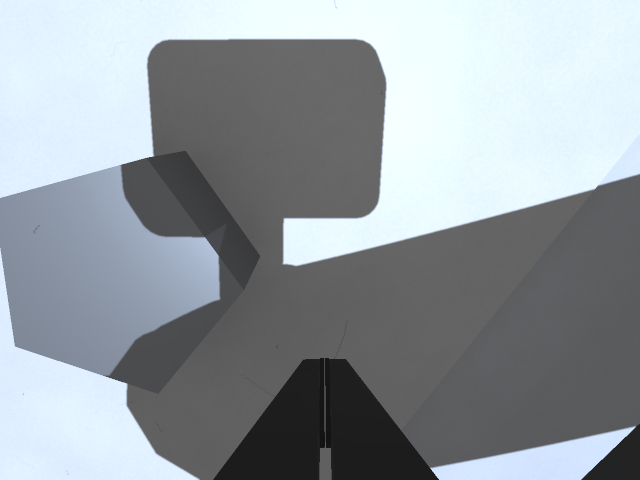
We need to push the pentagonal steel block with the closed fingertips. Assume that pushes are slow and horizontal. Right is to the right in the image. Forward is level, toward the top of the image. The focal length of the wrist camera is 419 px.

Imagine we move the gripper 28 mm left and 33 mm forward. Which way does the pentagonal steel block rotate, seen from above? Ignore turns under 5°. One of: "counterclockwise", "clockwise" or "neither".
counterclockwise

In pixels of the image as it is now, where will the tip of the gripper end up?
(213, 248)

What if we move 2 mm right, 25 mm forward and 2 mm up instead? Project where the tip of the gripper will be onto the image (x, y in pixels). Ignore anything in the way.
(332, 280)

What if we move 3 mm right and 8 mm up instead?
(338, 384)

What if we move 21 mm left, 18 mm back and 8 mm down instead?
(256, 403)
